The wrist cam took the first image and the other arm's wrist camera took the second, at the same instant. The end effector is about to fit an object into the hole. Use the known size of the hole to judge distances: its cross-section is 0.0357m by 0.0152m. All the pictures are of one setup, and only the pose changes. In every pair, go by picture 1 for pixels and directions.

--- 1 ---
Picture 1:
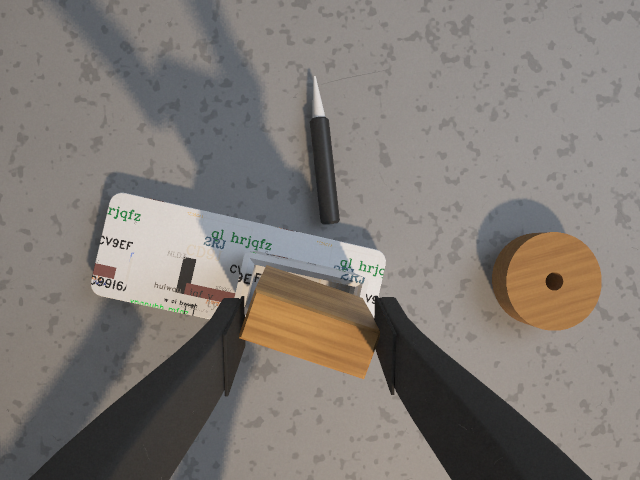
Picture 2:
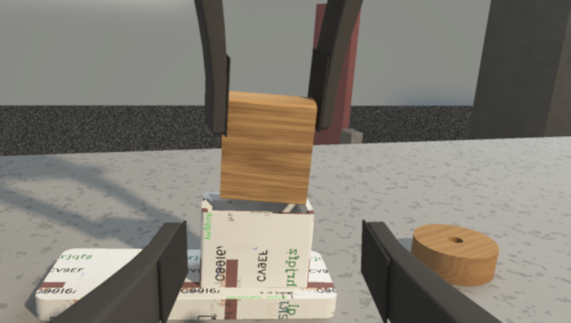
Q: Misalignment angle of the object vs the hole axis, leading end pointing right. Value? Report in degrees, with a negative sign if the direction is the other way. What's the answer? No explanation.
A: 1
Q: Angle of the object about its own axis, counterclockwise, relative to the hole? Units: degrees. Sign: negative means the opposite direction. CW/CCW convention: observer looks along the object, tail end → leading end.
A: -7
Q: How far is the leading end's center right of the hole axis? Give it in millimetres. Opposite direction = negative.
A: 2.5
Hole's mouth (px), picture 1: (300, 297)
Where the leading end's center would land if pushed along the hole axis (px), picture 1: (307, 298)
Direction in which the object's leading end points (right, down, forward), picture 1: [-0.04, -0.10, 0.99]

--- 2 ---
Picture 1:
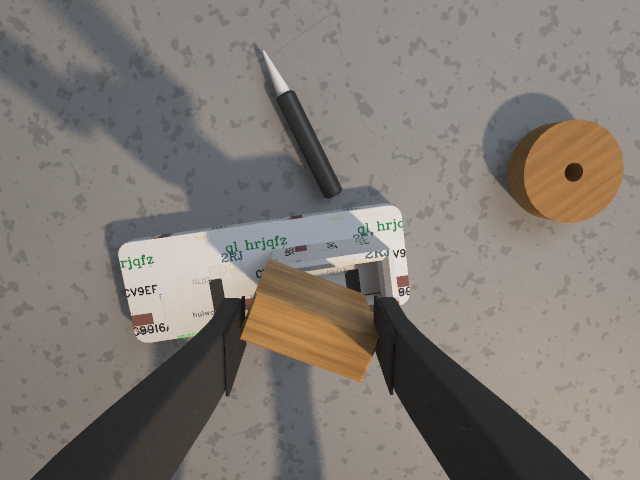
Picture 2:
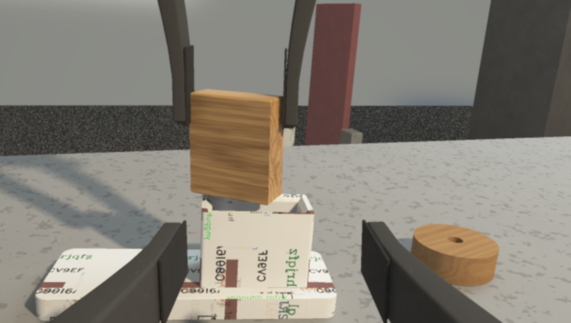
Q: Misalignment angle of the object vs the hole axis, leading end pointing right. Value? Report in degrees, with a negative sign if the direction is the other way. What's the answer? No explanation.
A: 2
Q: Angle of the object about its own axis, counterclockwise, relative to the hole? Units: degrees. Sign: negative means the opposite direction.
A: -29
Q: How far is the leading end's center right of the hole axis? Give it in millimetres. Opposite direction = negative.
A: -8.4
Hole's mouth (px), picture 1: (334, 290)
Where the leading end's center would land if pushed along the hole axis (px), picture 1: (309, 291)
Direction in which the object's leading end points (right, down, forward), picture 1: [-0.02, -0.17, 0.99]

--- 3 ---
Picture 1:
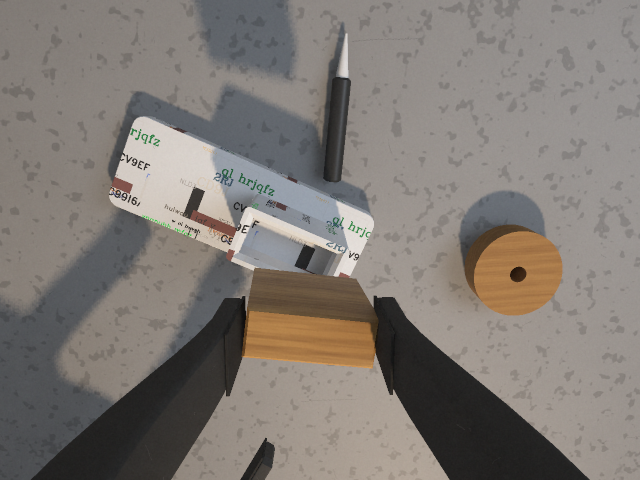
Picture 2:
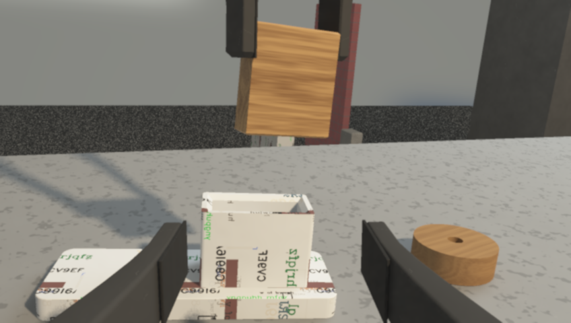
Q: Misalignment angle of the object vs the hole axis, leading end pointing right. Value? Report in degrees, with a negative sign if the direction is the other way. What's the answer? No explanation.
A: -4
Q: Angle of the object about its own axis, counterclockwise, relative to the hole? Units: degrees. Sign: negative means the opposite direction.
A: 16
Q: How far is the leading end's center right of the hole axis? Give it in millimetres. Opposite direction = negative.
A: 7.0
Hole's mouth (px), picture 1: (287, 254)
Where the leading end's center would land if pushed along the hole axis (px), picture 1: (304, 265)
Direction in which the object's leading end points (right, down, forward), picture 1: [-0.09, -0.19, 0.98]

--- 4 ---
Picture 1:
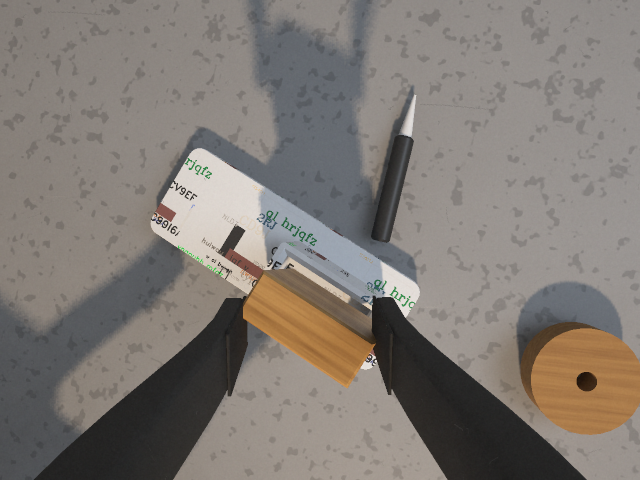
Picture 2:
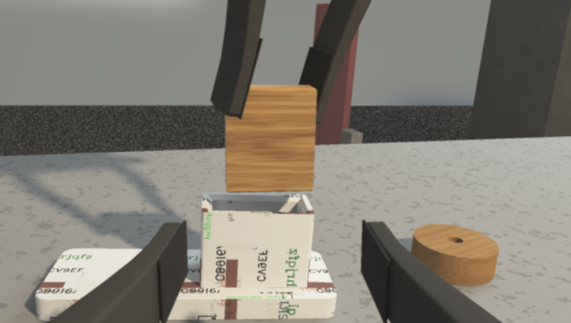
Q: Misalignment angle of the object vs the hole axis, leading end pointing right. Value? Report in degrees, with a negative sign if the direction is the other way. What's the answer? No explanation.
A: 1
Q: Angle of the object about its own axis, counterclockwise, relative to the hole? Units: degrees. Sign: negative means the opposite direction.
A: 1
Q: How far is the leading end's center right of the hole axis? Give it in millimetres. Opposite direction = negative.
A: 3.5
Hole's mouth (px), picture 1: (317, 301)
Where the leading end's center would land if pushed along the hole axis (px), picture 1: (327, 309)
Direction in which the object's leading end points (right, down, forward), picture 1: [0.14, 0.05, 0.99]

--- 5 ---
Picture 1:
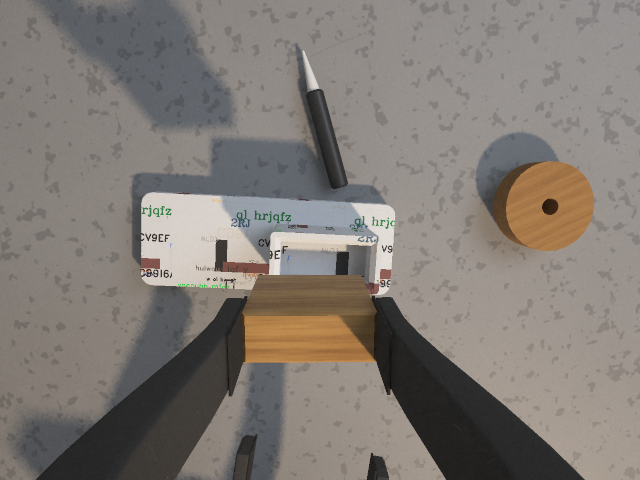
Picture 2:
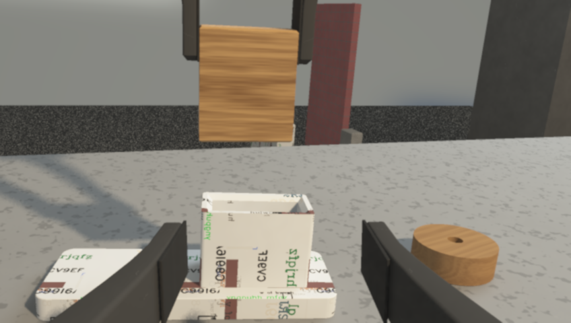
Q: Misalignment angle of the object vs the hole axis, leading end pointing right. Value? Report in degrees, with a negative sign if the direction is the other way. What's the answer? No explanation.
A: 1
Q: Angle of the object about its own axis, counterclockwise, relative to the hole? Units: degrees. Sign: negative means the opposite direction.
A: 3
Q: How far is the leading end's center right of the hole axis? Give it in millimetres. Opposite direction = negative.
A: -6.9
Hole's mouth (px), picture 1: (325, 263)
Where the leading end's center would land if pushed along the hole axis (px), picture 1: (307, 276)
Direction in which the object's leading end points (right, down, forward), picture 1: [-0.02, -0.17, 0.99]
